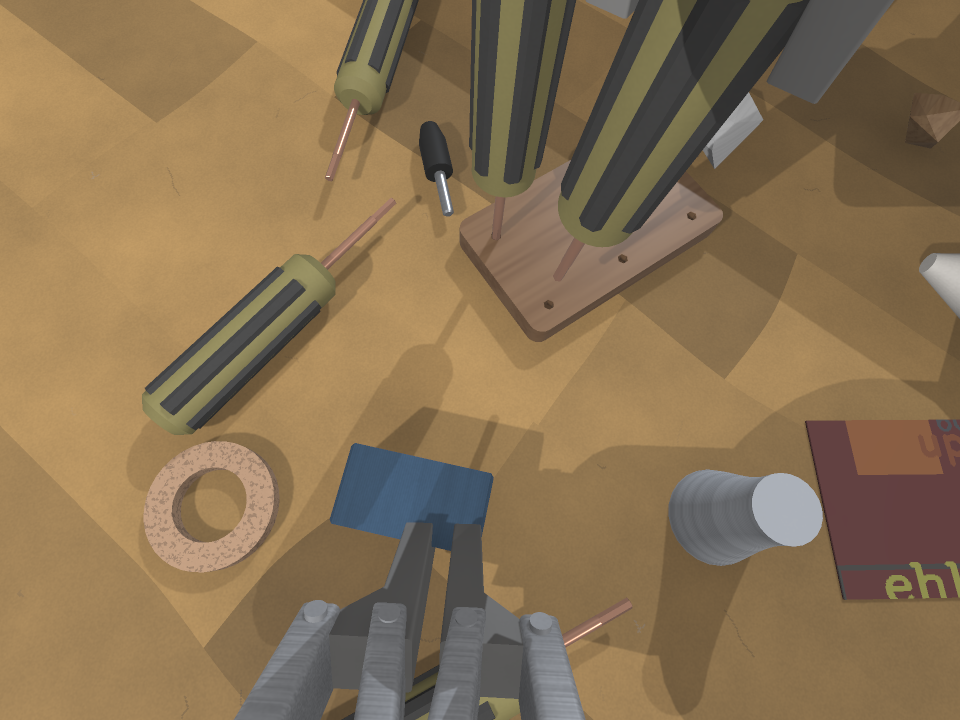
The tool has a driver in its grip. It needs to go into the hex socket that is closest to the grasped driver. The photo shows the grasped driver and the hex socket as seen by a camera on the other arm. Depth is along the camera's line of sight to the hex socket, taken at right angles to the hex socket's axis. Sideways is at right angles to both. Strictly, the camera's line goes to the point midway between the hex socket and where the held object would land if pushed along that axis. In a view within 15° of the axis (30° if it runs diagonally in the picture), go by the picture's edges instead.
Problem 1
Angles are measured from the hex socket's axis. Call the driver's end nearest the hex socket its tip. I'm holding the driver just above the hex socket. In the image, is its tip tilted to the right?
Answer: No
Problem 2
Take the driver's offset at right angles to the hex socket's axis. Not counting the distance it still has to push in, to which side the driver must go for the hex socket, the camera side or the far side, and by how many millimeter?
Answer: To the far side, 2 mm.
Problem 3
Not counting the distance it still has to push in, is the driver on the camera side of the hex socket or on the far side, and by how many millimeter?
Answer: On the camera side, 2 mm.
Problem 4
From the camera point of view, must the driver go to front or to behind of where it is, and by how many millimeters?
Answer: To behind, 2 mm
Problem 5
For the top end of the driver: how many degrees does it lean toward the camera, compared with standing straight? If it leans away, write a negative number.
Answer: +3°
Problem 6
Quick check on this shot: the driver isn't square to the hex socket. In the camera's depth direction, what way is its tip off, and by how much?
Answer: Away from the camera, 3°
